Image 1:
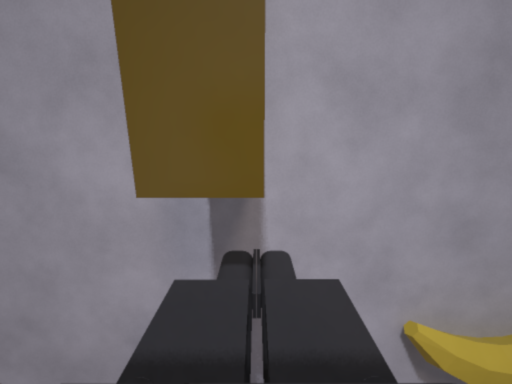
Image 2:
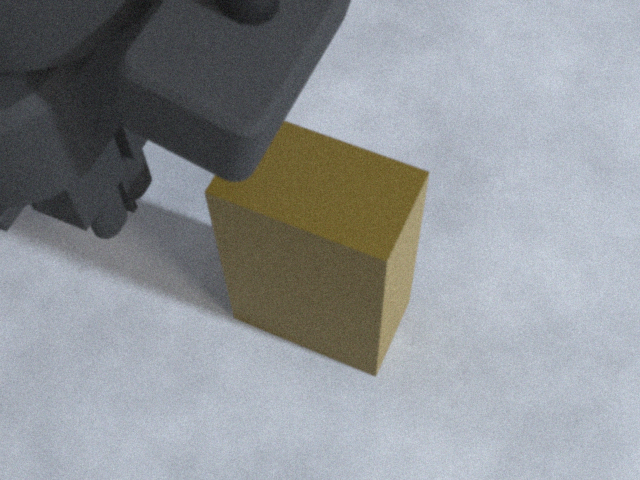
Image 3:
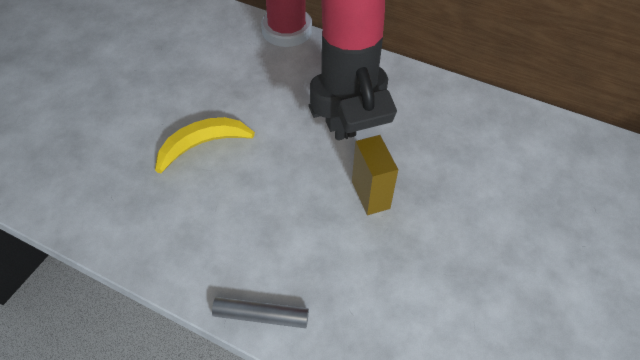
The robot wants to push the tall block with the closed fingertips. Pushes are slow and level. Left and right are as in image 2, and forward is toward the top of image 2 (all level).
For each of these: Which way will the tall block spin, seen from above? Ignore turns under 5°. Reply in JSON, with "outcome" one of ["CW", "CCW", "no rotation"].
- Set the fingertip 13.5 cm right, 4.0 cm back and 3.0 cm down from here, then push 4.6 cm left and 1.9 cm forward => {"outcome": "no rotation"}
